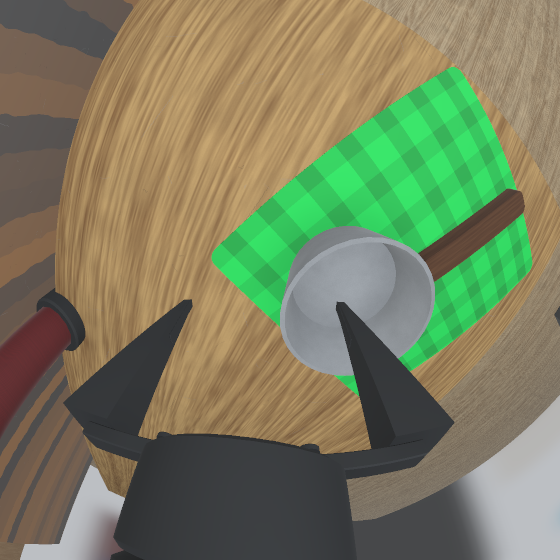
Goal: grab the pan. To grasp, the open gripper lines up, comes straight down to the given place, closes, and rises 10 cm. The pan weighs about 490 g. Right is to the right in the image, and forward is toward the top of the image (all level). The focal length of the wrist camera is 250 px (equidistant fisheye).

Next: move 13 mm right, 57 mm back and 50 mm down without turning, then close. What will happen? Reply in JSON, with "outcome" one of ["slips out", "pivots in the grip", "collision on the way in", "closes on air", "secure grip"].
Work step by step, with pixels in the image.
Open fingertips: (235, 329) and (332, 330)
Their height above the table: 38 mm
Way in: clear.
The fingers overlap it by 24 mm from their tips.
Width at the pads: 9 mm
Once gripped, the pads press on it about 25° from head-on.
Weight: about 490 g
Center of mass: (359, 289), 68 mm horizontally from the middle of where it's gripped
That's more twist than the pads can resist.
Answer: {"outcome": "pivots in the grip"}

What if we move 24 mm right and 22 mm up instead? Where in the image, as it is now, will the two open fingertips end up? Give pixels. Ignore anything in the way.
(222, 325) and (386, 325)

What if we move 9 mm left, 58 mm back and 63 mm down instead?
(214, 321) and (306, 323)

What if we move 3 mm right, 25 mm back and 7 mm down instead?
(205, 329) and (333, 331)

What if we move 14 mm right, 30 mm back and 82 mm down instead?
(239, 285) and (330, 286)

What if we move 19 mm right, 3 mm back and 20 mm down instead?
(229, 292) and (357, 293)

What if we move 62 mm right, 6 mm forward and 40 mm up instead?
(301, 339) and (462, 331)

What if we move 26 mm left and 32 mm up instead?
(131, 331) and (293, 340)
